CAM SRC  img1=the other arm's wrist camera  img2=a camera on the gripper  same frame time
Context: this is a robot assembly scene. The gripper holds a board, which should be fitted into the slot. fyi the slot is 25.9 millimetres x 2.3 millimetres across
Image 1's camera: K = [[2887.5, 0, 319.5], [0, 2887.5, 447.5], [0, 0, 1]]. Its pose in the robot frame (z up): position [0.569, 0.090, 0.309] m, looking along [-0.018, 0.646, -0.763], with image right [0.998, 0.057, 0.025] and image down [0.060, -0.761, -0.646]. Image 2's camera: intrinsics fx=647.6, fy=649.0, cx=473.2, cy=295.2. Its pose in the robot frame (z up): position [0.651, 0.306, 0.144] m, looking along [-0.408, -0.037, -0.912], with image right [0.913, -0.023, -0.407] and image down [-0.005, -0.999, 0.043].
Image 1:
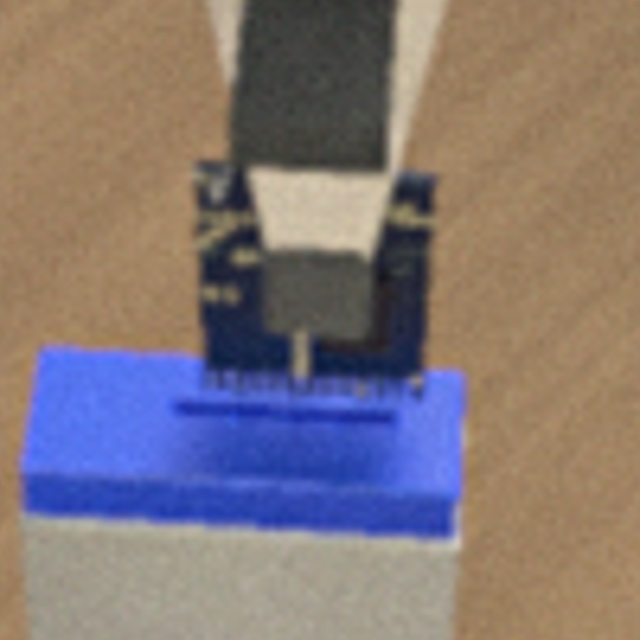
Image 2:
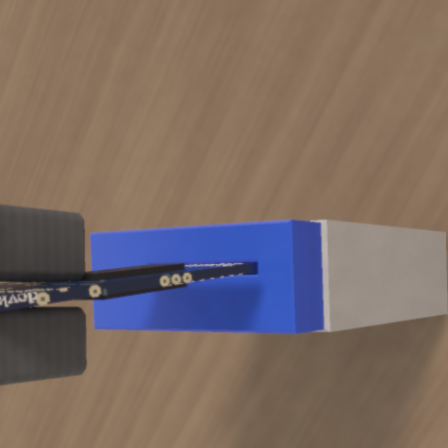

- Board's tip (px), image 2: (197, 269)
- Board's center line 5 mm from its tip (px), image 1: (313, 365)
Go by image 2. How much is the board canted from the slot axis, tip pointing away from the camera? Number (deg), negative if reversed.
-0.6
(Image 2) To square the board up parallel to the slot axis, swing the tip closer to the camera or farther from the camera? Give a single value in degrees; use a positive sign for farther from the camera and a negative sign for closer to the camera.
0.6
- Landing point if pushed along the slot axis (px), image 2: (213, 269)
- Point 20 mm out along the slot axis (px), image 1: (287, 291)
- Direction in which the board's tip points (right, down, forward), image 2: [0.41, -0.14, 0.90]
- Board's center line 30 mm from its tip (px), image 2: (13, 293)
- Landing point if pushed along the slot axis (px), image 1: (312, 412)
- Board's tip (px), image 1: (313, 391)
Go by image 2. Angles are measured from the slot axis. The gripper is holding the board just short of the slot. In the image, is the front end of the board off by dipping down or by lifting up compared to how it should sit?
up
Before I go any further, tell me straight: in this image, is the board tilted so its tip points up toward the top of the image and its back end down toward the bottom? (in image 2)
Yes
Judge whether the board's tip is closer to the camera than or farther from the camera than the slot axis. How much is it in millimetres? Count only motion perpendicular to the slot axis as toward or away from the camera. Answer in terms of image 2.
Closer, 3.2 mm
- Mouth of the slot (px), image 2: (200, 269)
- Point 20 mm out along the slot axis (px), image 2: (94, 270)
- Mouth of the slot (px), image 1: (284, 410)
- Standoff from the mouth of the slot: 3.6 mm
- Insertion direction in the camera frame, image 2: [0.41, -0.04, 0.91]
